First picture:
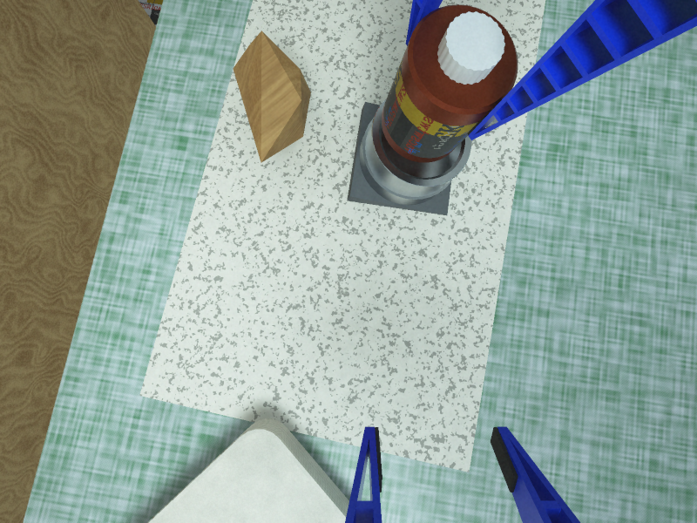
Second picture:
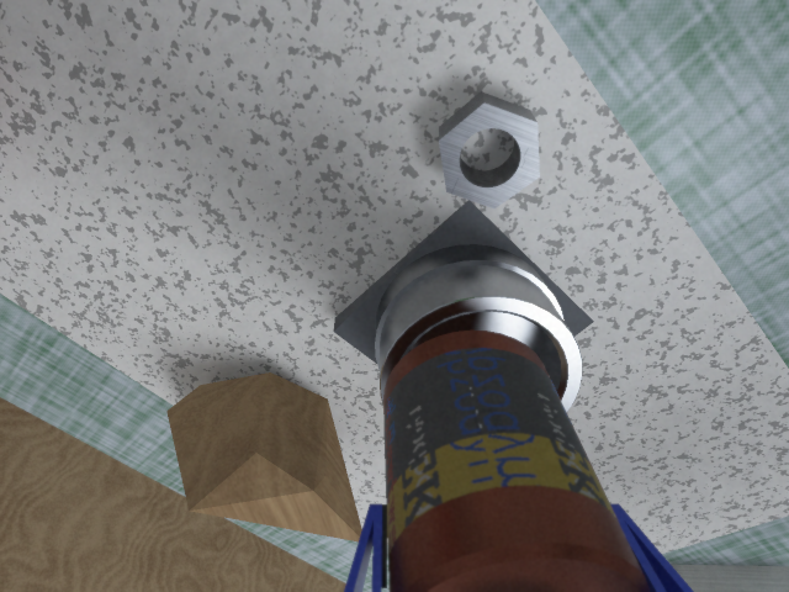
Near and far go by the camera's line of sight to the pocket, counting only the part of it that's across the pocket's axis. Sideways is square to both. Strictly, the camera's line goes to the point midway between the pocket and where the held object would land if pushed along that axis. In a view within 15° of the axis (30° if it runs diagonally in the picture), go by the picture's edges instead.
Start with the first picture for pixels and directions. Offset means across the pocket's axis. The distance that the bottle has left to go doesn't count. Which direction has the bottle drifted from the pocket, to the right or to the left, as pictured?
It has drifted to the left.

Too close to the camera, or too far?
Too far.

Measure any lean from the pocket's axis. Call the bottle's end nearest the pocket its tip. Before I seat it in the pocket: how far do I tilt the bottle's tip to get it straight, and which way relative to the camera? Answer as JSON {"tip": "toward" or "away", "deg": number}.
{"tip": "toward", "deg": 4}

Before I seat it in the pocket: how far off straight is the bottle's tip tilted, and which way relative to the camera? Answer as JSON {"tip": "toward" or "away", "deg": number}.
{"tip": "away", "deg": 4}
